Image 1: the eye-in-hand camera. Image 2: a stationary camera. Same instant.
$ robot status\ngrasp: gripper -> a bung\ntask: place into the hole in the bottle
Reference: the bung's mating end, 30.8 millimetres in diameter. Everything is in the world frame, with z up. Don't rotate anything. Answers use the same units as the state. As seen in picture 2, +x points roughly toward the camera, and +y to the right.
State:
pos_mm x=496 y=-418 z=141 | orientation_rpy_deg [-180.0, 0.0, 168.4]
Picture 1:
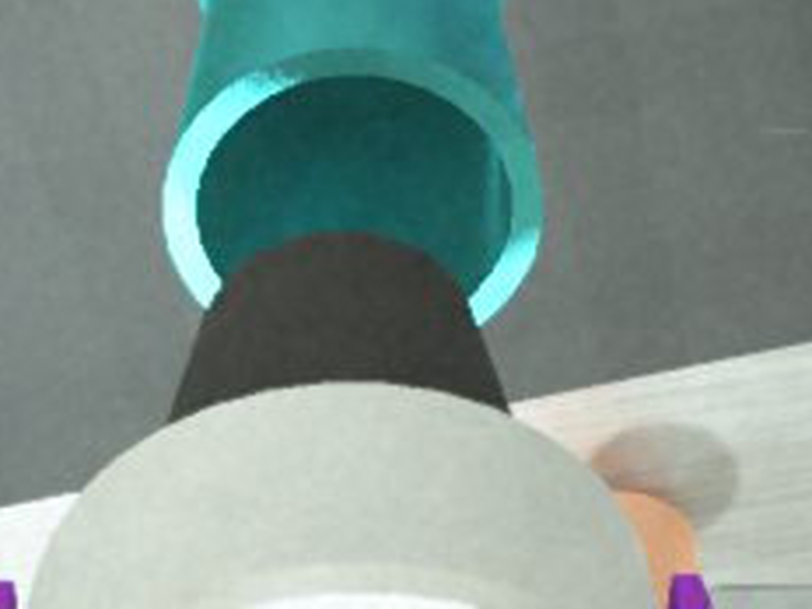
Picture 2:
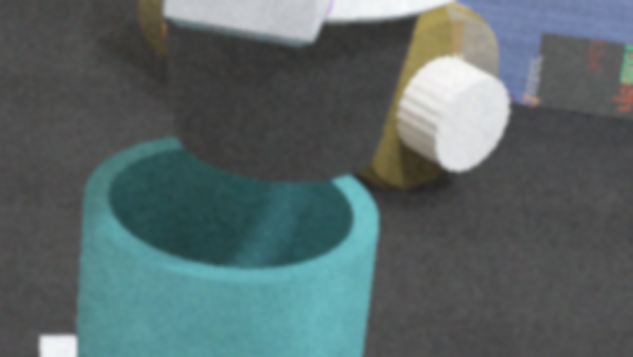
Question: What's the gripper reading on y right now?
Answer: -418 mm
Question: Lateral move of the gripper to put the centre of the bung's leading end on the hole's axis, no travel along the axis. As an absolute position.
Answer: x=494 y=-423 z=141
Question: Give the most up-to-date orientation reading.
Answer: [-180.0, 0.0, 168.4]
